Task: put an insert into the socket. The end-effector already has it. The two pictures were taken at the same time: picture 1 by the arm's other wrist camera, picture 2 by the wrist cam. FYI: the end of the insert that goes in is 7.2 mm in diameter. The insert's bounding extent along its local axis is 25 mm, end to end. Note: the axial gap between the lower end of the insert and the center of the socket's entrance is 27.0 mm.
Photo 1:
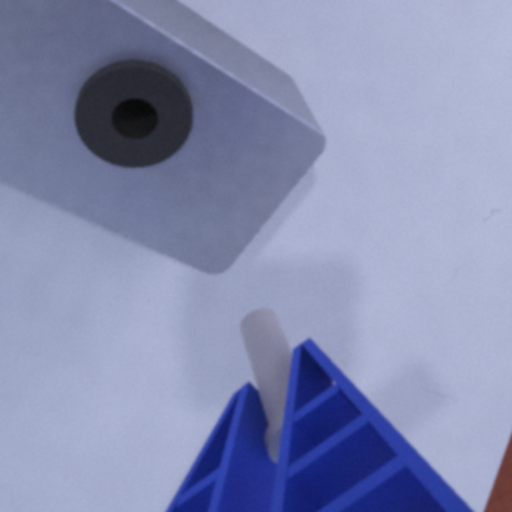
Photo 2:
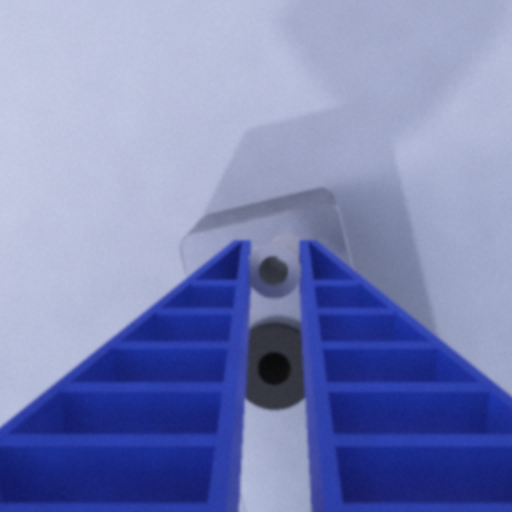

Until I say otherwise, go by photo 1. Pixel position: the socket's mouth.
[135, 118]
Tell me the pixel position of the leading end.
[259, 324]
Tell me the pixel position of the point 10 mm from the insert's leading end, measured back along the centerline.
[273, 365]
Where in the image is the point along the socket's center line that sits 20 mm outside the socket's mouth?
[131, 169]
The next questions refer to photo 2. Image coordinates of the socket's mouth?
[274, 368]
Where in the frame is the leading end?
[287, 250]
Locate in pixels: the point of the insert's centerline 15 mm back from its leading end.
[279, 261]
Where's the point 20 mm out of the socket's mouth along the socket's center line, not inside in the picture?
[270, 401]
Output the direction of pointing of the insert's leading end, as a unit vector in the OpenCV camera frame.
[0.11, 0.02, 0.99]
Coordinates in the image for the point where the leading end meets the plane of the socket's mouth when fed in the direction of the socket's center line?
[289, 228]
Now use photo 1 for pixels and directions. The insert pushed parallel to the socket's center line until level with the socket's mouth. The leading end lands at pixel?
[240, 237]
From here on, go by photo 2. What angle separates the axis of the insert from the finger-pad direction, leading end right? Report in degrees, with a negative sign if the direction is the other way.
7
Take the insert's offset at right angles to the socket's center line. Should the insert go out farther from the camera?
Yes
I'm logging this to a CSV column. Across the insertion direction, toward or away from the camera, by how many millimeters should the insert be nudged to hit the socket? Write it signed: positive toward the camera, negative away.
-35.7
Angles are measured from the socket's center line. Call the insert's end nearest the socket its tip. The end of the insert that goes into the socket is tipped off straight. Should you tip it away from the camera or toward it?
toward
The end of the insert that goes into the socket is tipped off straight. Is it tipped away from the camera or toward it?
away
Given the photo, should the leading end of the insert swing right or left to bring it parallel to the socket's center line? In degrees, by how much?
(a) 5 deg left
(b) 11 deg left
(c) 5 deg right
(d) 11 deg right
a
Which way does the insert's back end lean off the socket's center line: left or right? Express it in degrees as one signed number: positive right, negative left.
-5
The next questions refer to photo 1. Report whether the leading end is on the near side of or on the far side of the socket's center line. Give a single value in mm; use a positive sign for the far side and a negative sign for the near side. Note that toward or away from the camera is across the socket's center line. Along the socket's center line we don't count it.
30.6
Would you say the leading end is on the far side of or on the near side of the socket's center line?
far side
